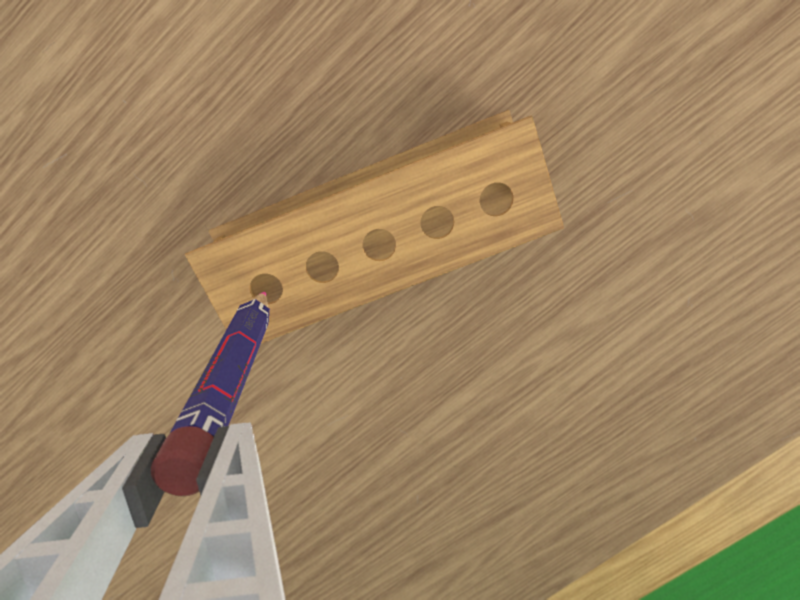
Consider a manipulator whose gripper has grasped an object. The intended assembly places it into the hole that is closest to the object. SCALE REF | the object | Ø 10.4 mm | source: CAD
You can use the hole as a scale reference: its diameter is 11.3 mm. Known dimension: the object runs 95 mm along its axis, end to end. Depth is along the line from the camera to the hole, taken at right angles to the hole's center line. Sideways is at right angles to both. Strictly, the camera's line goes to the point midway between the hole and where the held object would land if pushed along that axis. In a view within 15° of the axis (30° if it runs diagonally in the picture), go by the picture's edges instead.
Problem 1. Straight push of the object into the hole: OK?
Yes. It's lined up and straight, so guide it straight in.
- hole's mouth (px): (266, 289)
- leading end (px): (264, 293)
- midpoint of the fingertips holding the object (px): (196, 448)
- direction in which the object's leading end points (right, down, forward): [-0.05, -0.36, 0.93]
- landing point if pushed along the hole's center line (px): (266, 289)
